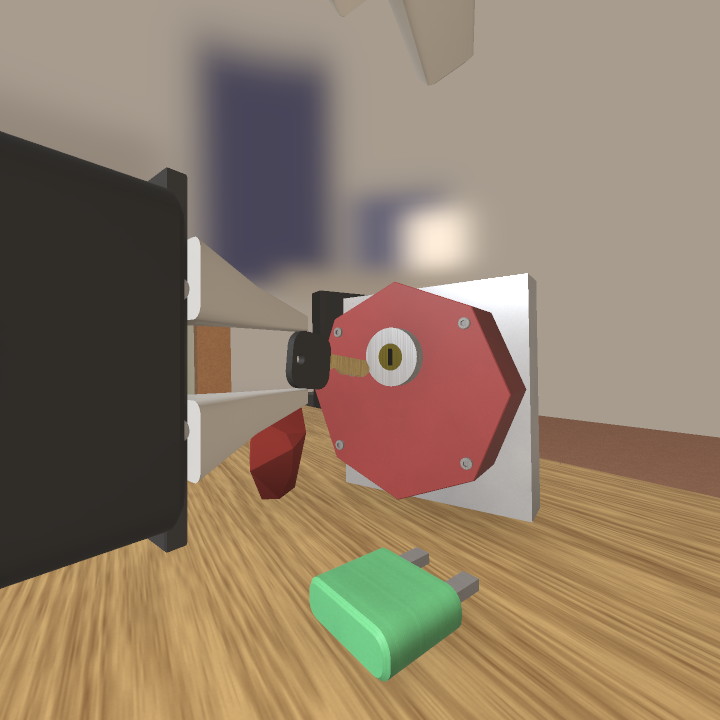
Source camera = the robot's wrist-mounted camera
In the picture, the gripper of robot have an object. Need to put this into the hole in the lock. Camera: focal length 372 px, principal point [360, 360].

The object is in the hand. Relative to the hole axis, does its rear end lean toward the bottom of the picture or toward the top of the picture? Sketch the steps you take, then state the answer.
Tip at [367, 369]
50 mm back along its center line: [290, 357]
If it were straight, that would be at [289, 373]
The difference has a component of 15.7 px toward the top of the picture
At about 2.81 px/mm, that's 15.7 / 2.81 = 5.6 mm
Its rear end leans asin(5.6 / 50) = 6° that way, so its tip points toward the bottom of the picture
Final answer: up

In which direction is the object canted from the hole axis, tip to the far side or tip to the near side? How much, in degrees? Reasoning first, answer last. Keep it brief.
Tip at [367, 369]
50 mm back along its center line: [290, 357]
If it were straight, that would be at [289, 373]
The difference has a component of 1.1 px to the near side
At about 2.0 px/mm, that's 1.1 / 2.0 = 0.6 mm
Its rear end leans asin(0.6 / 50) = 1° that way, so its tip points to the far side
Final answer: far side, 1 degree

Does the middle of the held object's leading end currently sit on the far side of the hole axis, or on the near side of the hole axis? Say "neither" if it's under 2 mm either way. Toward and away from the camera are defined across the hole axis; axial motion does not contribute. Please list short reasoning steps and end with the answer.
Tip at [367, 369], hole at [390, 357]
Gap along the axis ≈ 20.3 mm
Pushed straight in, it lands at [389, 368]
Its miss has a component of 0.8 px to the far side
Scale that way ≈ 1.7 px/mm
Offset = 0.8 / 1.7 = 0.5 mm
Final answer: neither

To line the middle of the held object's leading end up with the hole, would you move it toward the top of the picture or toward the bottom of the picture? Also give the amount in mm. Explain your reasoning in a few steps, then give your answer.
Tip at [367, 369], hole at [390, 357]
Gap along the axis ≈ 20.3 mm
Pushed straight in, it lands at [389, 368]
Its miss has a component of 11.6 px toward the bottom of the picture
Scale that way ≈ 1.96 px/mm
Offset = 11.6 / 1.96 = 5.9 mm
Final answer: up, 5.9 mm
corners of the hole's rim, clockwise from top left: [387, 348], [392, 348], [392, 365], [388, 365]
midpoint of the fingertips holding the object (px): [302, 360]
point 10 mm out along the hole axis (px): [379, 357]
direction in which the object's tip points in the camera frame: [0.56, 0.10, 0.82]
